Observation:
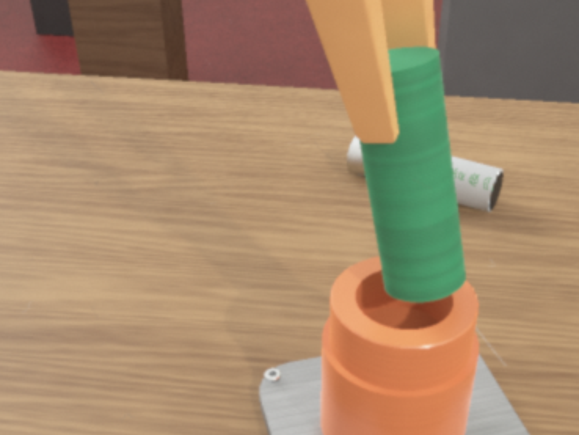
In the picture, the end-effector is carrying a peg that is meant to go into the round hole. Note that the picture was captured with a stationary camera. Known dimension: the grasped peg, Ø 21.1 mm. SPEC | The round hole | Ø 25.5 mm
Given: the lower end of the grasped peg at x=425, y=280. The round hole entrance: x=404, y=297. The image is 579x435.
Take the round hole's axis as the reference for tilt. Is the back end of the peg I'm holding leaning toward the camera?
No.
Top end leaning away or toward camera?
away
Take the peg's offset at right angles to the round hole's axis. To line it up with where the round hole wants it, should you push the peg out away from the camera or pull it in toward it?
Pull in
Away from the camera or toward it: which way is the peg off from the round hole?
away
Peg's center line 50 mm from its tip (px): x=397, y=93
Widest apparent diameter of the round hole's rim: 99 px
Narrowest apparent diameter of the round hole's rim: 61 px
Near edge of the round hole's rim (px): x=400, y=329
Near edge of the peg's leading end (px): x=422, y=302
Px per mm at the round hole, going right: 3.9
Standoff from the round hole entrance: 3.9 mm
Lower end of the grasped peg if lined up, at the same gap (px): x=405, y=285
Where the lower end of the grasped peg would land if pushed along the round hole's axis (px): x=423, y=292
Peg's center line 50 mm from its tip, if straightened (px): x=445, y=103
